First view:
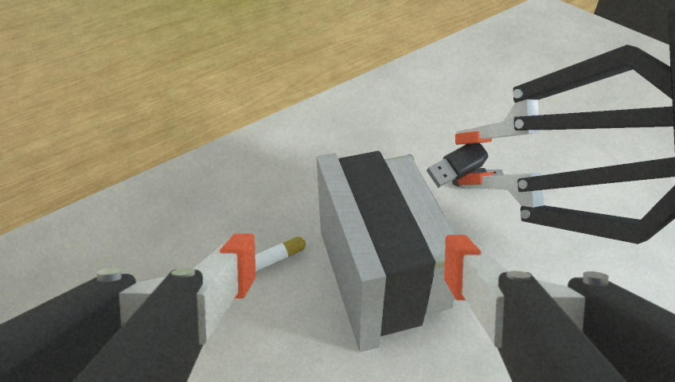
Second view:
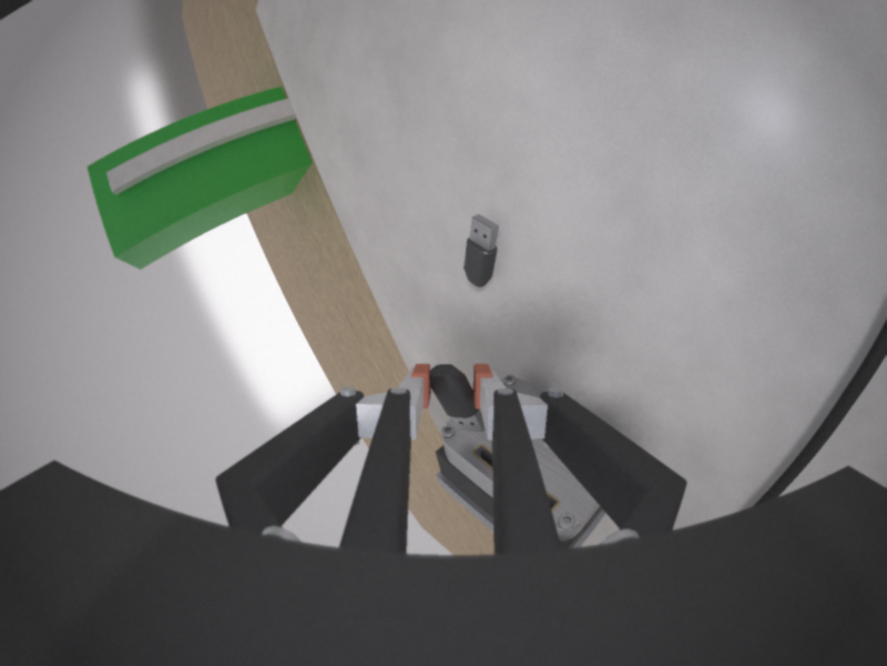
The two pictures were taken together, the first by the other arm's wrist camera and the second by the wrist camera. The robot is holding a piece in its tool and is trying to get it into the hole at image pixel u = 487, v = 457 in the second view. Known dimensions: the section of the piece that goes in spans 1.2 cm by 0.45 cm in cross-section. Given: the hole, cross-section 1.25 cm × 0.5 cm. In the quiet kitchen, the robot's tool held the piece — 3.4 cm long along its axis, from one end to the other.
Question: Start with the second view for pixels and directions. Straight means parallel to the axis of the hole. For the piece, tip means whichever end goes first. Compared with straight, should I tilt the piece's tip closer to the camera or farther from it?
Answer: Farther from the camera.

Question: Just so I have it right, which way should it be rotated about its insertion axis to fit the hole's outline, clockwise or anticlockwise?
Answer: Clockwise

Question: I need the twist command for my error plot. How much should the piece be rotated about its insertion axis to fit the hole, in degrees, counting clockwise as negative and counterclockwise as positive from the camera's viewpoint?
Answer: -24°

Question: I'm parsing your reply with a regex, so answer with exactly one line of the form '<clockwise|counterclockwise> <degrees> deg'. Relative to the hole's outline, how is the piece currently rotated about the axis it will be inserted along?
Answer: counterclockwise 24 deg

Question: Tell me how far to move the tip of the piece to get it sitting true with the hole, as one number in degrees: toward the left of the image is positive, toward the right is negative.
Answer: 15°

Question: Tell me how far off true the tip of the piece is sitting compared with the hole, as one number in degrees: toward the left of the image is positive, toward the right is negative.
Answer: -15°

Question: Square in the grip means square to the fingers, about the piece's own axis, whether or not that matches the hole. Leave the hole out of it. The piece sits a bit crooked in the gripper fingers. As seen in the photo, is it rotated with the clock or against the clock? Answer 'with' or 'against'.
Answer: with

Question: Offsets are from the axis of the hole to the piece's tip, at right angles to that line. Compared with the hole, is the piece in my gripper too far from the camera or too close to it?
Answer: It's too far from the camera.

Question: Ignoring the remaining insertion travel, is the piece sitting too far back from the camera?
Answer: Yes.

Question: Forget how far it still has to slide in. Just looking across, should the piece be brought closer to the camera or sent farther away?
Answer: closer

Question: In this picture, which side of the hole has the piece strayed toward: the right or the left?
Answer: It has strayed toward the left.

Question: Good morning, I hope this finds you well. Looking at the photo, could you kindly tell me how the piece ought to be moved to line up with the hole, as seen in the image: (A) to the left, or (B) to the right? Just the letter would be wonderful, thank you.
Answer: B

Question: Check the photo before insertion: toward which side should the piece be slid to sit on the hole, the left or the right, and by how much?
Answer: The right, 5.1 mm
